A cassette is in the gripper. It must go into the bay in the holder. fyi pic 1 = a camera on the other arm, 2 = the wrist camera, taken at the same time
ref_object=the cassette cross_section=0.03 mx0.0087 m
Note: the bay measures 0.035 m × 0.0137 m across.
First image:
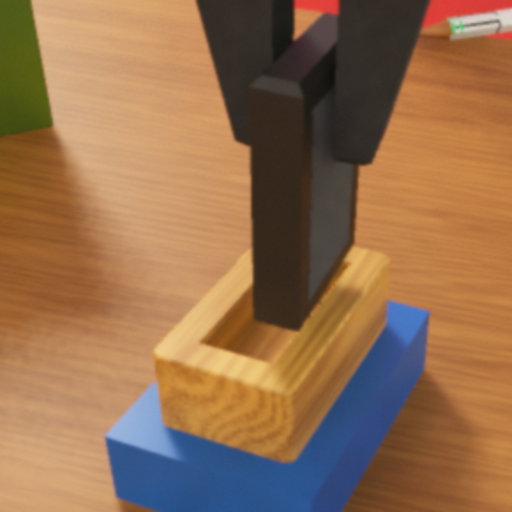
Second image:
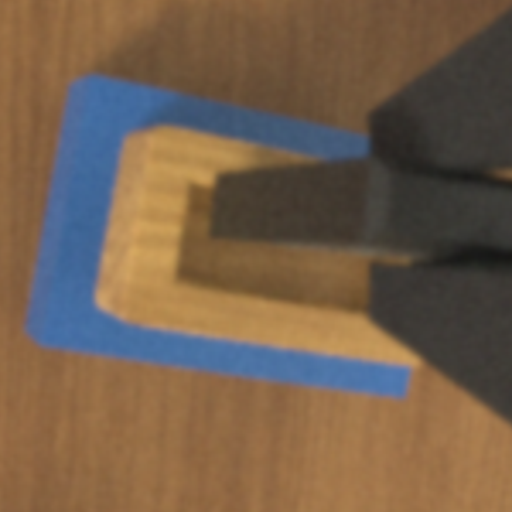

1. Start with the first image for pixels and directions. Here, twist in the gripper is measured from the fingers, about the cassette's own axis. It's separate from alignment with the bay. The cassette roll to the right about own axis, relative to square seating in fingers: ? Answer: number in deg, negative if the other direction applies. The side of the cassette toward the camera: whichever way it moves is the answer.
-6

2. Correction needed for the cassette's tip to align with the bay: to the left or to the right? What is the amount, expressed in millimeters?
left, 5 mm
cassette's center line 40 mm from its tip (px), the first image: (311, 85)
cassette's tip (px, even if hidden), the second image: (308, 217)
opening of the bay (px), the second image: (299, 252)
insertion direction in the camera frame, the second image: [-0.21, -0.03, 0.98]

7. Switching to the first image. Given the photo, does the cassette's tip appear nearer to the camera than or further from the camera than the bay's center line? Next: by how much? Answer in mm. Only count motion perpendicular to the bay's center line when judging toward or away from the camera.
nearer, 1 mm

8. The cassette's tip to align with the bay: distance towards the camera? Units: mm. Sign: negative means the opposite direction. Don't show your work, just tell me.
-1
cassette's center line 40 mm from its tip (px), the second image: (466, 217)
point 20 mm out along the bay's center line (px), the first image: (277, 208)
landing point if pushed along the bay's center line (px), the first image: (306, 303)
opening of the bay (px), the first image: (280, 300)

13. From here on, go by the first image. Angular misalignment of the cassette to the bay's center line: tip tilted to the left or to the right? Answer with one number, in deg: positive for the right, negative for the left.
-1
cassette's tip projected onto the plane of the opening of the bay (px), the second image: (296, 216)
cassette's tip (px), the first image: (306, 285)
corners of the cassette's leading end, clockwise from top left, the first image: (317, 245), (344, 252), (294, 331), (264, 323)
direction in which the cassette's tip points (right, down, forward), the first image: [-0.08, 0.74, 0.67]
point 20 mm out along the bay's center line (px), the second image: (360, 262)

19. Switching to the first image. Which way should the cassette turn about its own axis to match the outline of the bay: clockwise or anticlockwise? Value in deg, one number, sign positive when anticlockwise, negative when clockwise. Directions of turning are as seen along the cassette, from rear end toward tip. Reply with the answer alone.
-4
